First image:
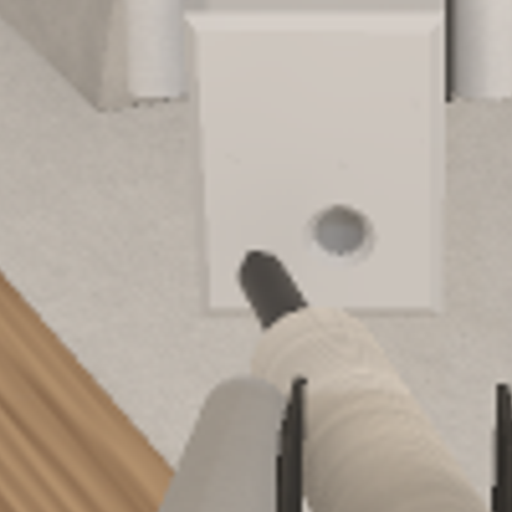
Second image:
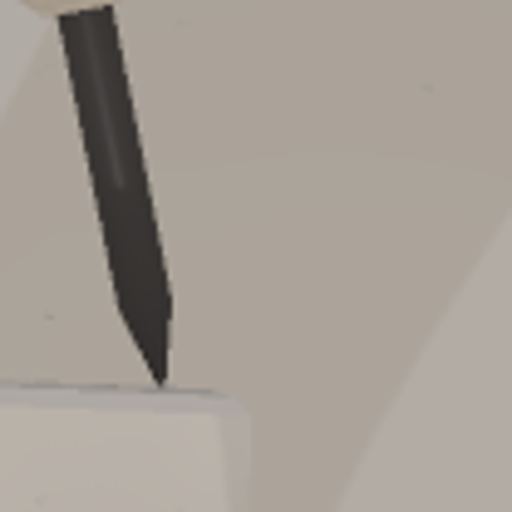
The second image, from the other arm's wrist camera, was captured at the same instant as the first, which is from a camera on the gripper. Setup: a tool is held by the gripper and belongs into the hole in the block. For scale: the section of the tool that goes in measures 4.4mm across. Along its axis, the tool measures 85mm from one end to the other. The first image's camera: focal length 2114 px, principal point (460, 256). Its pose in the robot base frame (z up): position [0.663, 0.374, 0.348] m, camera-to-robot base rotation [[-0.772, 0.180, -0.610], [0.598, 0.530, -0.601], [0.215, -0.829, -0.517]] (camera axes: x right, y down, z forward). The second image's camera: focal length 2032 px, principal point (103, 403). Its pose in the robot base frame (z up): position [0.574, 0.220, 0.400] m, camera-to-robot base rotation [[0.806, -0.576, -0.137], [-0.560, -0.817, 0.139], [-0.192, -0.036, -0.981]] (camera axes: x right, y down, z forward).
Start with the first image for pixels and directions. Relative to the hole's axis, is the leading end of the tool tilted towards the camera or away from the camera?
Away
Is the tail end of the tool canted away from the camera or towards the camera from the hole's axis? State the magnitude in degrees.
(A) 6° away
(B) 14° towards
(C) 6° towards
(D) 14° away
B
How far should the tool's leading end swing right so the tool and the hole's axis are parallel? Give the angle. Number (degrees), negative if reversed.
12
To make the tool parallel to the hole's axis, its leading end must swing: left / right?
Right
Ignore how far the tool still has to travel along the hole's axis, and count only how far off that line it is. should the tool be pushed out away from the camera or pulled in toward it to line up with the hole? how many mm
pulled in toward the camera, 2.8 mm
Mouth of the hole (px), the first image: (339, 237)
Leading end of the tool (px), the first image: (249, 254)
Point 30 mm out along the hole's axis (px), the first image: (325, 412)
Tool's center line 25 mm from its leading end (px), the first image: (299, 340)
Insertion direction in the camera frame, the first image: [-0.01, -0.49, 0.87]
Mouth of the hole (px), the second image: (54, 384)
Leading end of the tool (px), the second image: (161, 385)
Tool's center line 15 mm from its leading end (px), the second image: (123, 201)
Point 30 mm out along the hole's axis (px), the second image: (70, 1)
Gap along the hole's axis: 0.3 mm
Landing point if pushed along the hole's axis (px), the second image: (161, 388)
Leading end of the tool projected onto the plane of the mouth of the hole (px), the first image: (250, 253)
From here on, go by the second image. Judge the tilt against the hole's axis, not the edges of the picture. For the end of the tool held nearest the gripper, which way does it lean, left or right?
left
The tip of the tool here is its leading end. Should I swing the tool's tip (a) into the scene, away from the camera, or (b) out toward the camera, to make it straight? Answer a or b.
b
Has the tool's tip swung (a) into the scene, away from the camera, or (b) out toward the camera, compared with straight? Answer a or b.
a
